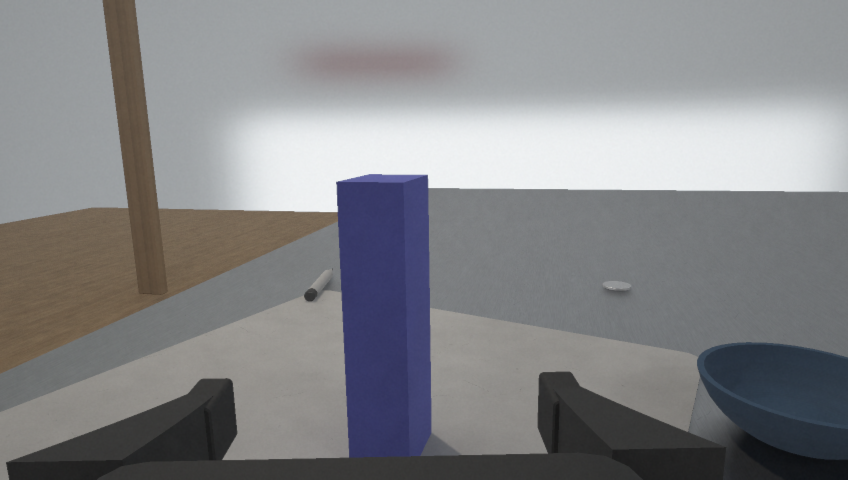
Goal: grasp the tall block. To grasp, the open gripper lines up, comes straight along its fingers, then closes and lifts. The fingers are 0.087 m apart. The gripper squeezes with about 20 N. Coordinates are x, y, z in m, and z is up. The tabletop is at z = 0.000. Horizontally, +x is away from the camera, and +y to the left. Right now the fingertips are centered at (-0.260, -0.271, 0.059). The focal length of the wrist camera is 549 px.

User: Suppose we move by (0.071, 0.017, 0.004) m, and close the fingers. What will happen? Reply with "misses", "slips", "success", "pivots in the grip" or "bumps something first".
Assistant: success

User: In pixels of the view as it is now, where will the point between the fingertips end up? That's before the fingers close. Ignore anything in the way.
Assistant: (357, 311)
